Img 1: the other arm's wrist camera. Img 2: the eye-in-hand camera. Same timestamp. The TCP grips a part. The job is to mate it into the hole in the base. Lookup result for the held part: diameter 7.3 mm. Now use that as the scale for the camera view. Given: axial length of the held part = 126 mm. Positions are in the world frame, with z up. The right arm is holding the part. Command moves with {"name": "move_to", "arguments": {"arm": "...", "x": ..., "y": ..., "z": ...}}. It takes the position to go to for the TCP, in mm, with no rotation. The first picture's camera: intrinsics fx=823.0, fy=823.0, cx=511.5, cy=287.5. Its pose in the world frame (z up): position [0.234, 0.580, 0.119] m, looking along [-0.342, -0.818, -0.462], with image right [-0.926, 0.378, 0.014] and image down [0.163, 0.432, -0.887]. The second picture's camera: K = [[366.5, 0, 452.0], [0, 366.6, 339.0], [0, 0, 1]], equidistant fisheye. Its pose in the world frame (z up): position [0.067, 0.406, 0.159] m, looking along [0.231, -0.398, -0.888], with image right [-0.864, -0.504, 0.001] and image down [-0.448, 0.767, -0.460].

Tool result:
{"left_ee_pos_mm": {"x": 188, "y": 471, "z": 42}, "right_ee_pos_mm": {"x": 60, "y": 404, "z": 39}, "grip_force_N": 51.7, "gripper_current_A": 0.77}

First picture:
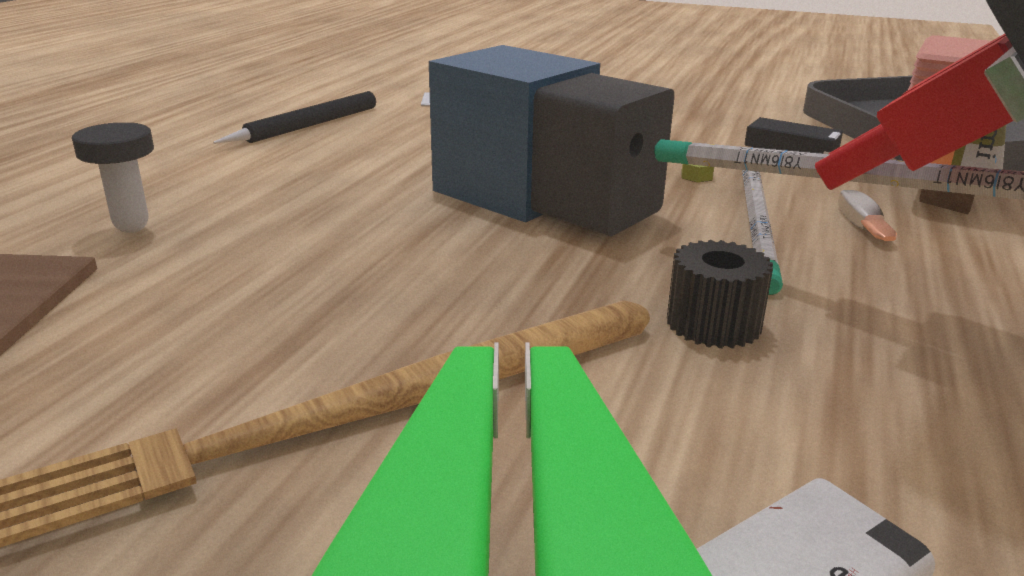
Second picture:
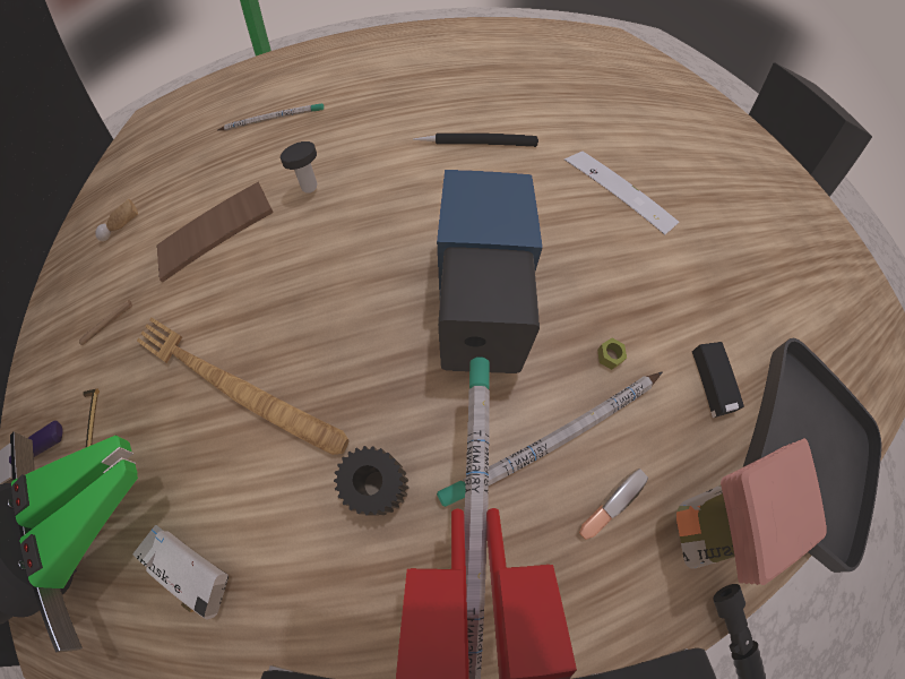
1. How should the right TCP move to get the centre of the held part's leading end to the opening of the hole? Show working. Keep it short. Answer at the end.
Now at {"x": 60, "y": 404, "z": 39}
Move by {"x": 5, "y": -6, "z": 1}
x: 60 + 5 = 65
y: 404 - 6 = 398
z: 39 + 1 = 40
Final answer: {"name": "move_to", "arguments": {"arm": "right", "x": 65, "y": 398, "z": 40}}
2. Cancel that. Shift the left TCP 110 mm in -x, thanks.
{"name": "move_to", "arguments": {"arm": "left", "x": 78, "y": 471, "z": 42}}
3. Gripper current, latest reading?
0.77 A
